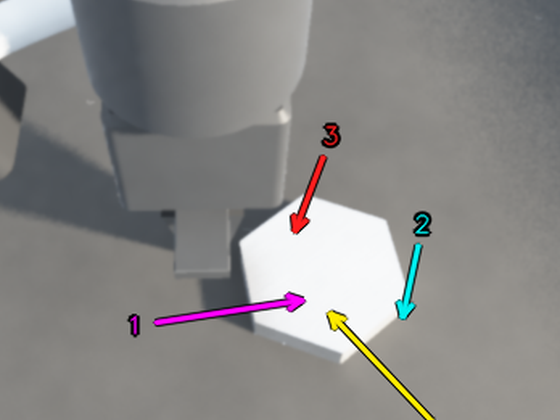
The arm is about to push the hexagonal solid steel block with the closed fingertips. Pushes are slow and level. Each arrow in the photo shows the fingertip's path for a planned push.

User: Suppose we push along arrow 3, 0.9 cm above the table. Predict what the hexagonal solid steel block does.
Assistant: It slides, and turns counterclockwise by about 20° (seen from above).
